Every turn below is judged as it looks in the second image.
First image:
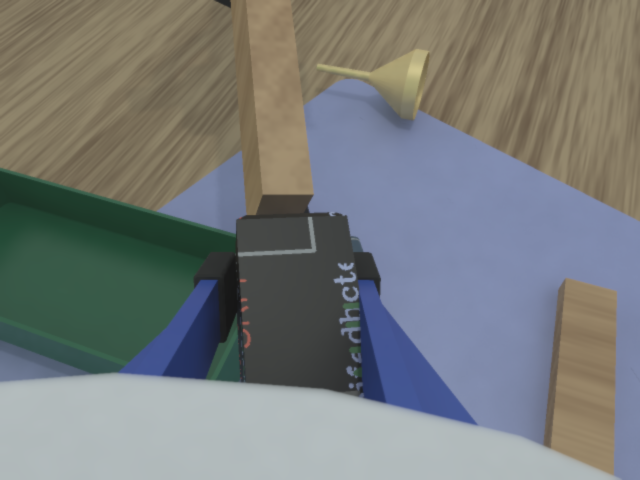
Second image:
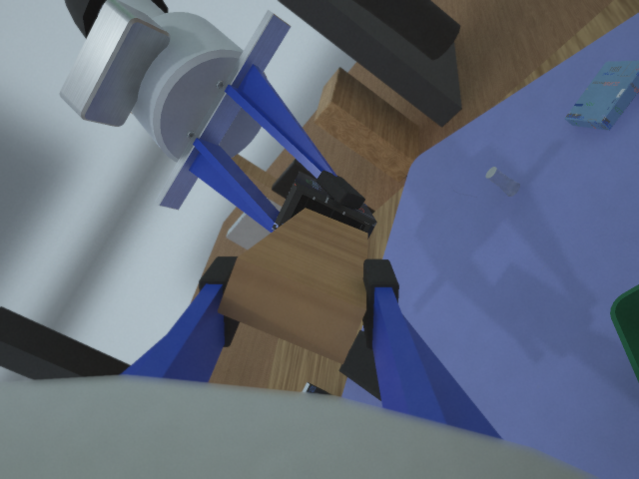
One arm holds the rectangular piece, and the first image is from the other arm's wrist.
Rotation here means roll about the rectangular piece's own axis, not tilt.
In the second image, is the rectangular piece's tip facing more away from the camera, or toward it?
away
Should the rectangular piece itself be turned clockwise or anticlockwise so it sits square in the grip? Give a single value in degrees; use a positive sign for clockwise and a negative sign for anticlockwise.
-21
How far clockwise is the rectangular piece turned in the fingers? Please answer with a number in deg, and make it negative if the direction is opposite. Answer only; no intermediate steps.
21
